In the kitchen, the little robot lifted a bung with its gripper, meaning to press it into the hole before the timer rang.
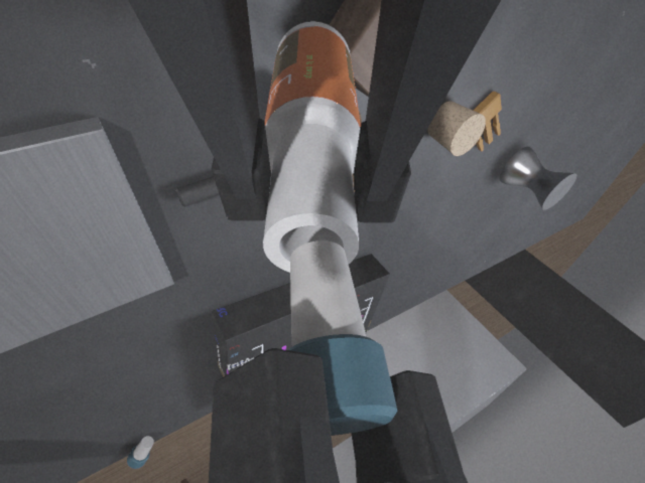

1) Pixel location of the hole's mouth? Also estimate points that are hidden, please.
(311, 247)
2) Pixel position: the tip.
(317, 257)
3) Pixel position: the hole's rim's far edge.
(311, 267)
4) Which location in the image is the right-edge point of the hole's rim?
(343, 247)
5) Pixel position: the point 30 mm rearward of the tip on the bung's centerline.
(339, 420)
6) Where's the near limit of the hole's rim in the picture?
(311, 225)
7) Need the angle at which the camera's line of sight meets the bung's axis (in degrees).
56°
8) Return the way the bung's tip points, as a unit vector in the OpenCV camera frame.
[-0.12, -0.82, 0.57]
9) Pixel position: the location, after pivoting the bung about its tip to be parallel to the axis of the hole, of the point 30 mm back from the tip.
(318, 418)
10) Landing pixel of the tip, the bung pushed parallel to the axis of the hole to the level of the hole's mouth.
(317, 242)
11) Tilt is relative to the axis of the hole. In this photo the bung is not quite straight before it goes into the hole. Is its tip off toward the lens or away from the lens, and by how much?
Toward the lens, 4°
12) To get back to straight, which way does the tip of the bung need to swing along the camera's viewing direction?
Away from the camera
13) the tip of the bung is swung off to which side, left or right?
left
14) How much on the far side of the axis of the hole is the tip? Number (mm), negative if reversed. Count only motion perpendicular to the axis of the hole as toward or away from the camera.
-1.5
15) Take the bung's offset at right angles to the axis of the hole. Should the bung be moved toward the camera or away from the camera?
away from the camera
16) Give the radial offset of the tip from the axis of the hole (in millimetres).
2.0 mm
